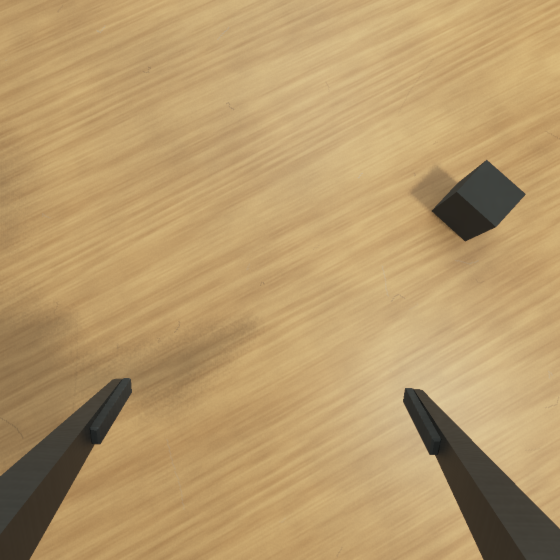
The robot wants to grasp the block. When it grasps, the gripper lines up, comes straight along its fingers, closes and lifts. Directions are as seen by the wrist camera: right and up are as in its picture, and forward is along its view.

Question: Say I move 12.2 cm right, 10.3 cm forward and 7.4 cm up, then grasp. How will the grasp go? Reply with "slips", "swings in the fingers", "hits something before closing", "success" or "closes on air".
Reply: success
